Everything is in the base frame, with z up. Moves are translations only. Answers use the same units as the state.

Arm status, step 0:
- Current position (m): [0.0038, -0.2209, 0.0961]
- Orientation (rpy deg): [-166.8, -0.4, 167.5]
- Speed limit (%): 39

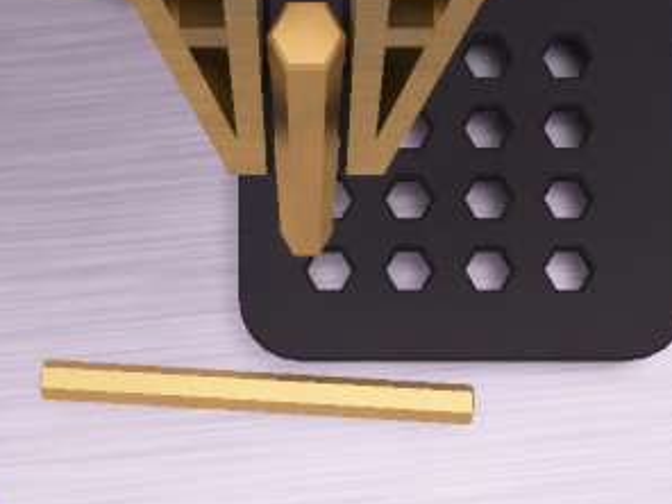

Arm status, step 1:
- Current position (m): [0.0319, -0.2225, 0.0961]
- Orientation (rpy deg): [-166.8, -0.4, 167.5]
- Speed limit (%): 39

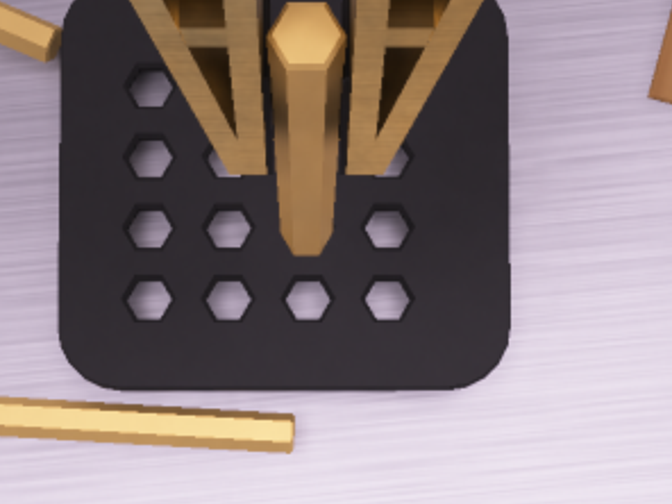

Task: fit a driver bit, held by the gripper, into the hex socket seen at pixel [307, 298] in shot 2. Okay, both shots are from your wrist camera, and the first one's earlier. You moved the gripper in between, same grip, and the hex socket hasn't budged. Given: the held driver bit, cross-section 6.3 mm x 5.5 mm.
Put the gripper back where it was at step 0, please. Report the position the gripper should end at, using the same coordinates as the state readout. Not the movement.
[0.0038, -0.2209, 0.0961]
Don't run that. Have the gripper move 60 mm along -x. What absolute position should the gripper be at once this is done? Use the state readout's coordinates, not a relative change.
[-0.0281, -0.2225, 0.0961]
